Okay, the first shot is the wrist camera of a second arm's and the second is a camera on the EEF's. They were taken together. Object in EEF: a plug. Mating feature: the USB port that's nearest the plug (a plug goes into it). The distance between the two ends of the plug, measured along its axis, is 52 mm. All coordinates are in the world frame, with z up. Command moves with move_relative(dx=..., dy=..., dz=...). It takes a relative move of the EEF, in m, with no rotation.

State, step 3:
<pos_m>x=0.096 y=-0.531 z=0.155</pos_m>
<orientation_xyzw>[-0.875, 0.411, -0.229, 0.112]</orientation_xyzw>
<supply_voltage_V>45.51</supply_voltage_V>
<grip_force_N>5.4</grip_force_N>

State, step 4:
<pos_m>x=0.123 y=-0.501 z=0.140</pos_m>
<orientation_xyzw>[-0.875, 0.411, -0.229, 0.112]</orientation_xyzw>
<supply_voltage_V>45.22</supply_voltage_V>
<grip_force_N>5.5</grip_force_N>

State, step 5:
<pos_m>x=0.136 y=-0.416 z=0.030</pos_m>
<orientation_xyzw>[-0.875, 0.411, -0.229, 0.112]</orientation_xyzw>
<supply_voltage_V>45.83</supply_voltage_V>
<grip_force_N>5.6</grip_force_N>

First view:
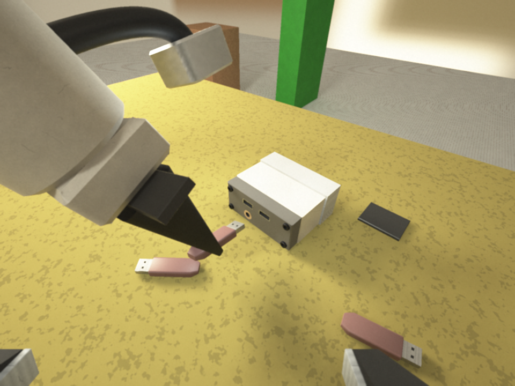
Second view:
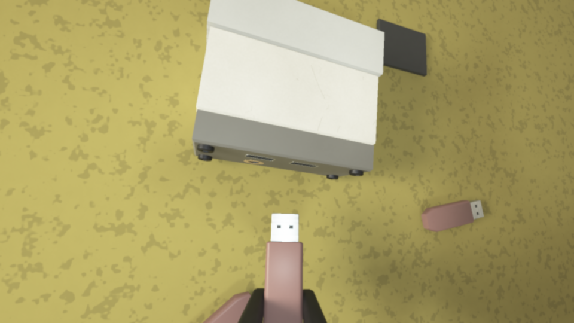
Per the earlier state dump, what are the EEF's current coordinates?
x=0.136 y=-0.416 z=0.030
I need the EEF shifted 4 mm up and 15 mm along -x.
move_relative(dx=-0.015, dy=0.000, dz=0.004)
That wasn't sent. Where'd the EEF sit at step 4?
x=0.123 y=-0.501 z=0.140
